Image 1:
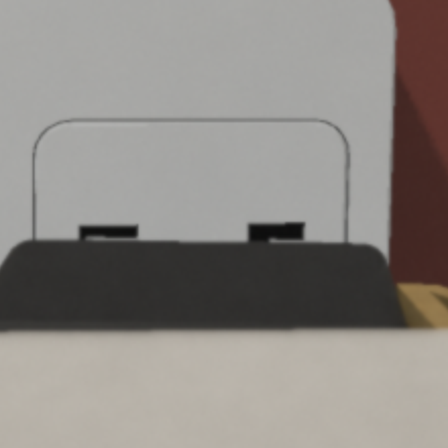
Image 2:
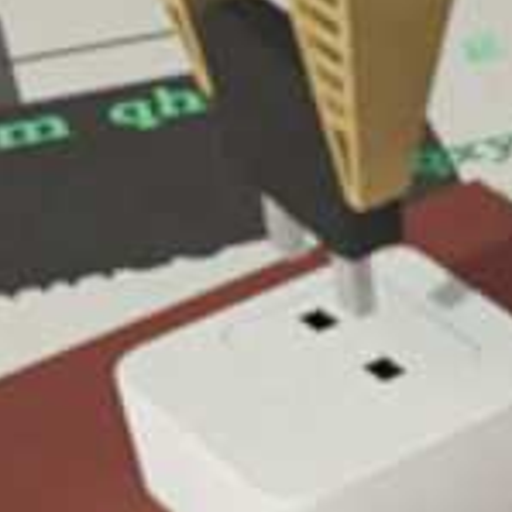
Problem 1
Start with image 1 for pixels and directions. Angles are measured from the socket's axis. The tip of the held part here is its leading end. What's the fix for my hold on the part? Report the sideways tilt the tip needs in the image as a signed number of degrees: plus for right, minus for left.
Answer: -6°
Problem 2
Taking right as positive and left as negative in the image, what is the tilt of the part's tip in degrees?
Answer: 6°
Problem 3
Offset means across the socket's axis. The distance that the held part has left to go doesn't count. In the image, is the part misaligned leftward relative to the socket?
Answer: No
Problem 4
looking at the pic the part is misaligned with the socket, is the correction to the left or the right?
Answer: to the left
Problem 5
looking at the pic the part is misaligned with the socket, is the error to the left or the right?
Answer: to the right
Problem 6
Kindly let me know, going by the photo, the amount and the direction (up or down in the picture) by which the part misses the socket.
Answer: Up, 2.6 mm
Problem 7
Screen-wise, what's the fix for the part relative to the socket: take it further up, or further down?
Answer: Take it further down on the screen.
